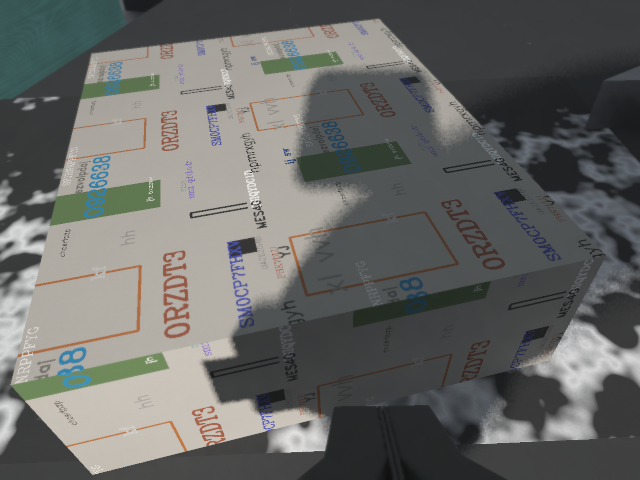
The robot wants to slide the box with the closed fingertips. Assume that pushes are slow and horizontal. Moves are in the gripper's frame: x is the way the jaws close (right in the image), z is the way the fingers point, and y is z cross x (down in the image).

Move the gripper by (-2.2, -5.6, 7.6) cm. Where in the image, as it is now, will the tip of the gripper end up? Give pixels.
(294, 182)

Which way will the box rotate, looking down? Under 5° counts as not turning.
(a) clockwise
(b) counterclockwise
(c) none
c

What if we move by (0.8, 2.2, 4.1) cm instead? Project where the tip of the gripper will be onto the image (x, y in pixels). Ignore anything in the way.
(393, 441)

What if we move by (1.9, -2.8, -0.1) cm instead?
(476, 322)

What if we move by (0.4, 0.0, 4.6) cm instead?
(379, 365)
